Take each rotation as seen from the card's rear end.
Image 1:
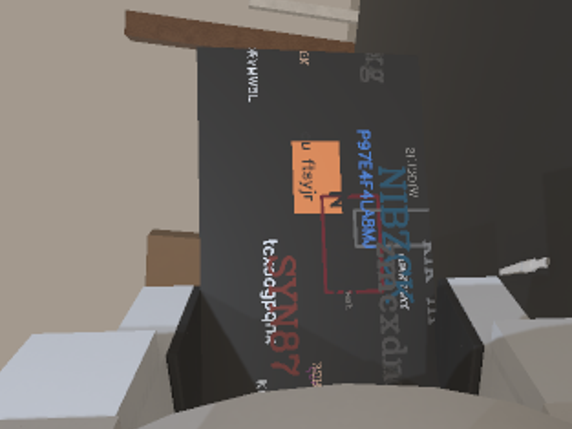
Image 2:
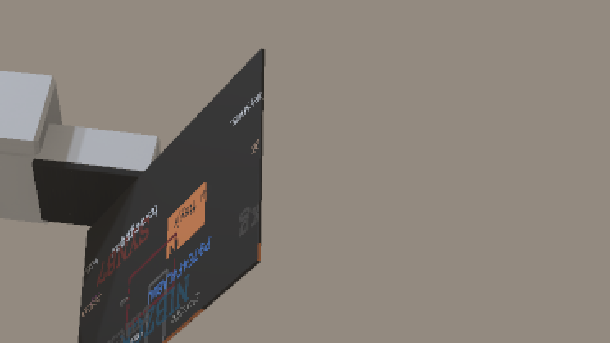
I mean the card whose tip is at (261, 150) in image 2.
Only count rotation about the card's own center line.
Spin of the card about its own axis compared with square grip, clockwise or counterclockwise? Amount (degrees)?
Clockwise, 8°
